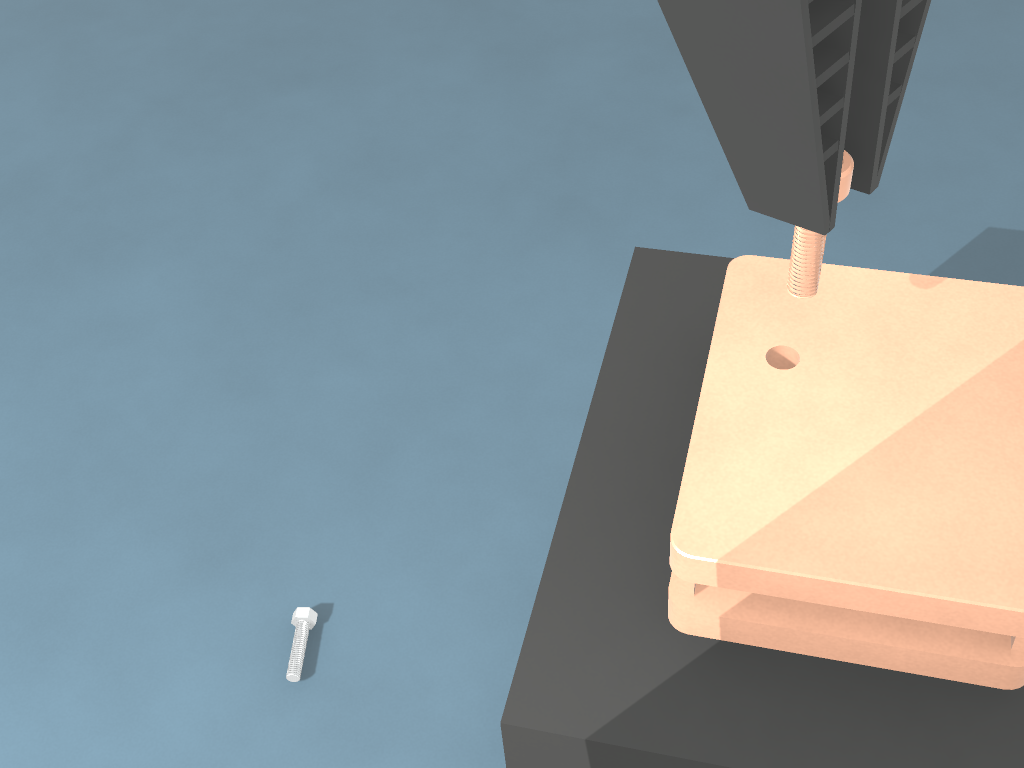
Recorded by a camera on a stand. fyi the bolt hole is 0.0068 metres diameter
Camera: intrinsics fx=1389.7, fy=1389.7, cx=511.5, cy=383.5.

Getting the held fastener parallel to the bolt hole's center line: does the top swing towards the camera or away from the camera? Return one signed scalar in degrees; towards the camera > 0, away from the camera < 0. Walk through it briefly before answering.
Lower end at x=801, y=289
10 mm back along its center line: x=807, y=248
If it were straight, that would be at x=806, y=249
The difference has a component of 1.2 px away from the camera
At about 3.56 px/mm, that's 1.2 / 3.56 = 0.3 mm
Its top leans asin(0.3 / 10) = 2° that way, so its lower end points towards the camera
Answer: 2

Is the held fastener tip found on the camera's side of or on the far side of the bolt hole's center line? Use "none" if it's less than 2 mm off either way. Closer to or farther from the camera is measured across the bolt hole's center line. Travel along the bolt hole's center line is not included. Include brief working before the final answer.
Lower end at x=801, y=289, bolt hole at x=782, y=357
Gap along the axis ≈ 20.4 mm
Pushed straight in, it lands at x=792, y=363
Its miss has a component of 5.2 px towards the camera
Scale that way ≈ 3.53 px/mm
Offset = 5.2 / 3.53 = 1.5 mm
Answer: none
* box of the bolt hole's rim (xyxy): [765, 345, 799, 369]
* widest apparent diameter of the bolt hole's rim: 34 px
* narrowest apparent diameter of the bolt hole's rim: 24 px
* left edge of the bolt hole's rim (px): x=765, y=355
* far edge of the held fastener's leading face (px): x=803, y=279
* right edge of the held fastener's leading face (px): x=817, y=291
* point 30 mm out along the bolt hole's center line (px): x=795, y=245
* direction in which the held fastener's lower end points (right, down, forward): [0.04, 0.71, 0.71]
